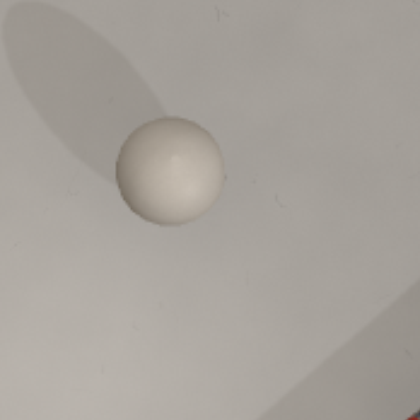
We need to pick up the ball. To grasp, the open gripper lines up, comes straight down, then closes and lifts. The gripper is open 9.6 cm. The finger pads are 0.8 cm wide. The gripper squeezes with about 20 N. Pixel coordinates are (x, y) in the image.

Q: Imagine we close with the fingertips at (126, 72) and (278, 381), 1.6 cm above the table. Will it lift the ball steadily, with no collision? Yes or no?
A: Yes
